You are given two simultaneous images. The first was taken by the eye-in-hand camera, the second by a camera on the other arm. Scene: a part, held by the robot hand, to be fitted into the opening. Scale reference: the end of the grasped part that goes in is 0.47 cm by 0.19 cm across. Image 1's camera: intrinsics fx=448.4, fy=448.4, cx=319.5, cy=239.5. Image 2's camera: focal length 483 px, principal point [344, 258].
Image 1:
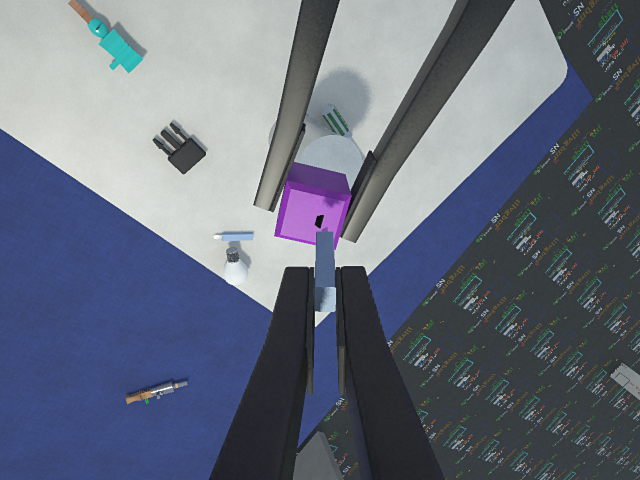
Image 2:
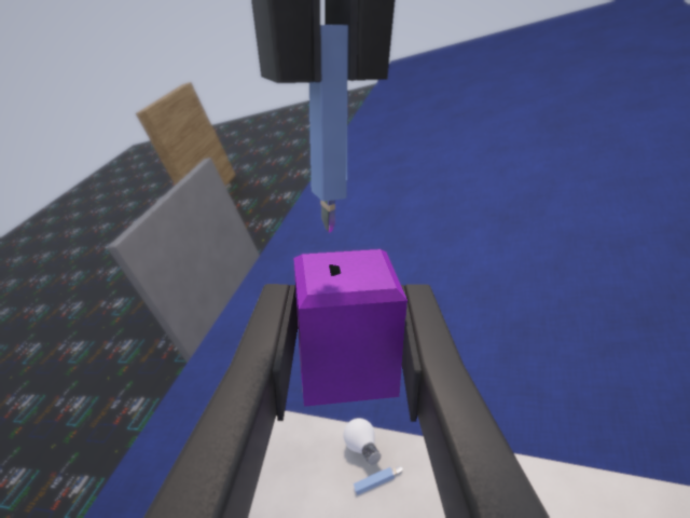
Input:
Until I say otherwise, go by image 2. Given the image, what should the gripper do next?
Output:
Swing the part's rear end 3.8° closer to the camera, pivoting on its tip. Roll it 13.7° clockwise, as seen from its rear end. Move the part 1.2 mm right and 1.3 mm farther from the camera. Then slide it straight in.
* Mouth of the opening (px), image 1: [319, 221]
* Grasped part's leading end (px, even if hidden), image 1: [324, 230]
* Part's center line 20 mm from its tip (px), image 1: [324, 261]
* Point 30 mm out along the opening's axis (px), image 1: [321, 259]
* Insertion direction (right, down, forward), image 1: [-0.02, -0.40, 0.92]
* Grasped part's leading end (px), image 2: [329, 230]
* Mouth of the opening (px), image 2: [335, 270]
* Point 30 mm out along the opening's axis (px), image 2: [334, 136]
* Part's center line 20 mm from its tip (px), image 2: [328, 133]
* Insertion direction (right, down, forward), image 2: [0.00, 0.87, 0.50]
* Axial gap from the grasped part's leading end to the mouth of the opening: 10.5 mm
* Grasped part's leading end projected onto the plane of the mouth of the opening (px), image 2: [329, 273]
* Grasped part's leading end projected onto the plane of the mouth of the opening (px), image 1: [323, 219]
